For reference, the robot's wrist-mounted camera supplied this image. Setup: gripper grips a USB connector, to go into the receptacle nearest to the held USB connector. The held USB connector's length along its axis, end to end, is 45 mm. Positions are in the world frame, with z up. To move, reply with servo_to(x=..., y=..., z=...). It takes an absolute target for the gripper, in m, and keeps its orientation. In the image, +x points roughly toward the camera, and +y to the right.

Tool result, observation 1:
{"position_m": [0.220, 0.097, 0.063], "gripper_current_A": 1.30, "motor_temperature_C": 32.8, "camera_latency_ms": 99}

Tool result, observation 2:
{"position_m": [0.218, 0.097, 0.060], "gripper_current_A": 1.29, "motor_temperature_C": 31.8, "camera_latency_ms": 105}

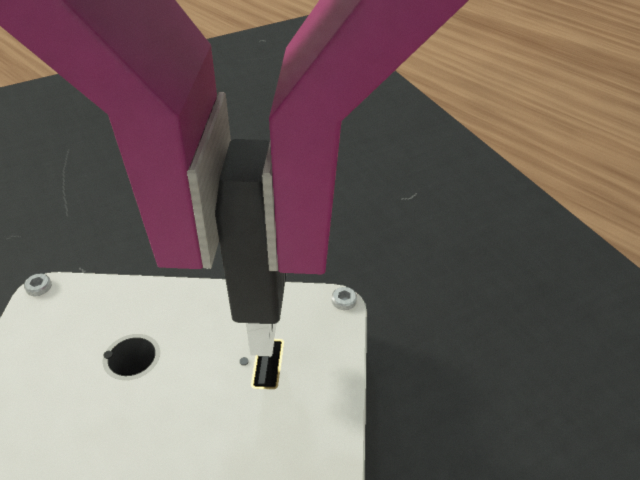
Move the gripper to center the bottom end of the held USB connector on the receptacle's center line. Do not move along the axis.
servo_to(x=0.218, y=0.097, z=0.060)
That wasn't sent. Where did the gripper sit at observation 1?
[0.220, 0.097, 0.063]
